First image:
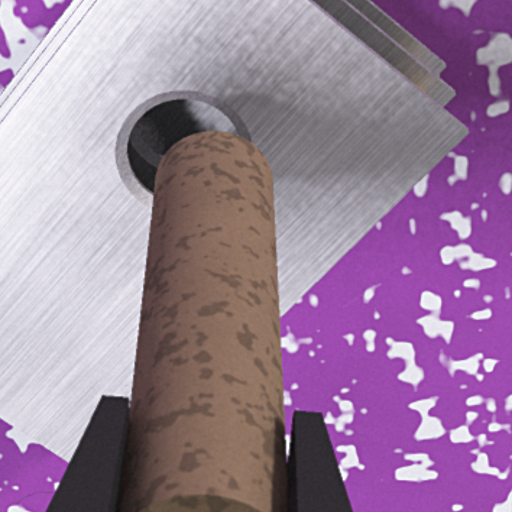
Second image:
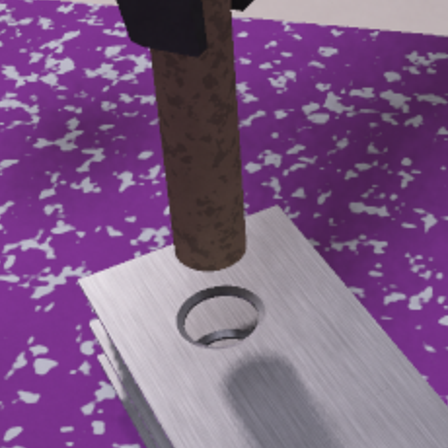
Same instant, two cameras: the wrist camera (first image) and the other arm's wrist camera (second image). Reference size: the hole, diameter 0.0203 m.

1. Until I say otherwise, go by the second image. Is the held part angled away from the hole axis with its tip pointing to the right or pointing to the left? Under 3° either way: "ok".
ok
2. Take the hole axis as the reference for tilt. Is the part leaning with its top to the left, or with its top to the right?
Top to the right
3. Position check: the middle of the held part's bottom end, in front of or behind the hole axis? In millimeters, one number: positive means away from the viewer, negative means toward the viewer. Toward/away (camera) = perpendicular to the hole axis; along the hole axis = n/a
6.9
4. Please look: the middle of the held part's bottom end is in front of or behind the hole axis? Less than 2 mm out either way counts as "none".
Behind
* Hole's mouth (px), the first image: [183, 155]
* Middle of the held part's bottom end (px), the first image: [213, 184]
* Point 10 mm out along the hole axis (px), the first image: [180, 180]
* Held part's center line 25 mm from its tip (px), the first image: [211, 265]
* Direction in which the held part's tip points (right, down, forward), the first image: [0.07, -0.56, 0.83]
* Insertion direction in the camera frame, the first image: [0.09, -0.52, 0.85]
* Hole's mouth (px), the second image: [221, 316]
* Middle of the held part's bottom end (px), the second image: [210, 247]
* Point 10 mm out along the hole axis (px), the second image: [217, 289]
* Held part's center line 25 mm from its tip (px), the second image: [203, 171]
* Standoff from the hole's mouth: 19.0 mm
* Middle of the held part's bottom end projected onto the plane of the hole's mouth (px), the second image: [218, 299]
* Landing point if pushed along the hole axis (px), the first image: [217, 136]
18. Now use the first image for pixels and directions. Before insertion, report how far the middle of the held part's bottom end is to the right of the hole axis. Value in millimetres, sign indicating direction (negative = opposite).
5.5
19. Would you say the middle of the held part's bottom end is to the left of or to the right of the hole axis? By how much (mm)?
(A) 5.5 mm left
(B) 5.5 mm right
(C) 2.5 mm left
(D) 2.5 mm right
B
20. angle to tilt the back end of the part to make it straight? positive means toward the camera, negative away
+2°
